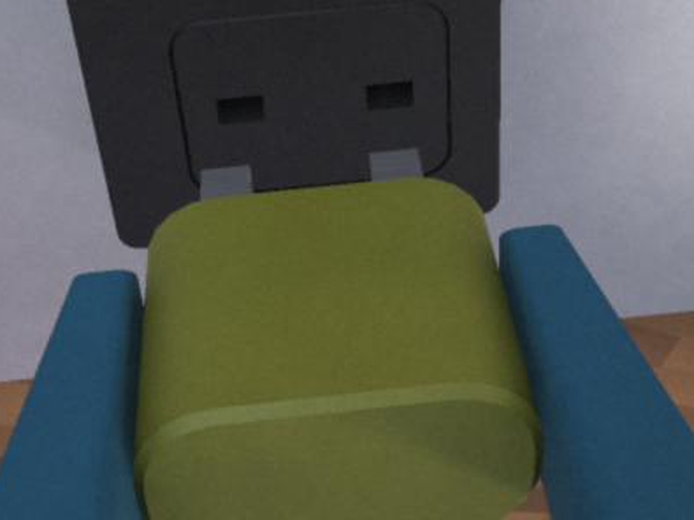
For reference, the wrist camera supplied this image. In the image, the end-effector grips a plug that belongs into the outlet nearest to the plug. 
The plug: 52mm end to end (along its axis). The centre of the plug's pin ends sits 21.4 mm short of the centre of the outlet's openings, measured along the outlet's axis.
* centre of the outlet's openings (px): [315, 103]
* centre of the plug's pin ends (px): [310, 169]
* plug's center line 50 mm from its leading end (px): [340, 464]
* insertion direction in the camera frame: [-0.08, -0.58, 0.81]
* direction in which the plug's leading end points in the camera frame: [-0.09, -0.54, 0.83]
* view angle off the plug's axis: 36.2 degrees
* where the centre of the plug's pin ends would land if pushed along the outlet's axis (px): [302, 77]
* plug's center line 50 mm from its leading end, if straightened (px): [337, 478]
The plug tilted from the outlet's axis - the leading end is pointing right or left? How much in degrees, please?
left, 0.4 degrees
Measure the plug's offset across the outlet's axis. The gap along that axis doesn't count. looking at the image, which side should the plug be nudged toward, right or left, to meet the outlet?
right
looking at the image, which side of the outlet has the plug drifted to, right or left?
left
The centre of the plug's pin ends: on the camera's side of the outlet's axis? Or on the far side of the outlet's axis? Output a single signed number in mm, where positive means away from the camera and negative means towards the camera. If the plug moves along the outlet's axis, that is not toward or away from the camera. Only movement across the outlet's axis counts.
-4.8
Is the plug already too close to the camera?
Yes
